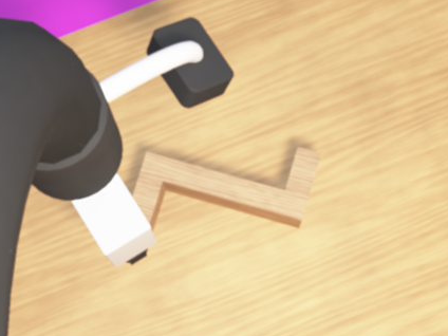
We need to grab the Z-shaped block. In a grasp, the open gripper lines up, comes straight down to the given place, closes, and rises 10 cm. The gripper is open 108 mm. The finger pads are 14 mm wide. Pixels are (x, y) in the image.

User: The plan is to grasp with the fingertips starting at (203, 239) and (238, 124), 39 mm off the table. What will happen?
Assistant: The fingers miss it, and close on air.
